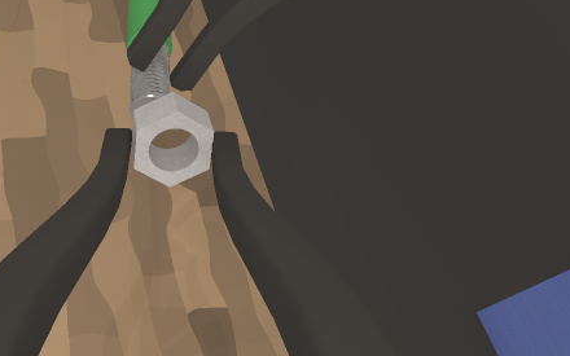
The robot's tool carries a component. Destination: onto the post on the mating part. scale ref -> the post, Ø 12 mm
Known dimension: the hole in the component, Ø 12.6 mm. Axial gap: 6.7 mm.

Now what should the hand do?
Tilt the component's tail end 5° to the left and 7° away from the viewer, pivoting on its leading end. Move the component 0.0045 m to the left. Then guide it straight on.
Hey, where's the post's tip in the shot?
(151, 113)
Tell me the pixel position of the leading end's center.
(168, 128)
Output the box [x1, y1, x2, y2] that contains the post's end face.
[129, 95, 172, 129]
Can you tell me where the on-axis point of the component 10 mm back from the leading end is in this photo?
(173, 149)
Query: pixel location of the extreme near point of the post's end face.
(150, 95)
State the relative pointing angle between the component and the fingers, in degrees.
9°
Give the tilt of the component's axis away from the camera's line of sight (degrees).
33°
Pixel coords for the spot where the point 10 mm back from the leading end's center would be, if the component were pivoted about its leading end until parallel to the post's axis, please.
(170, 153)
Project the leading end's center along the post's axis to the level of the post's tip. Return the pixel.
(167, 112)
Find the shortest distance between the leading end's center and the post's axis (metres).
0.0045 m
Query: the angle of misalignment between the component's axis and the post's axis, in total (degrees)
8°
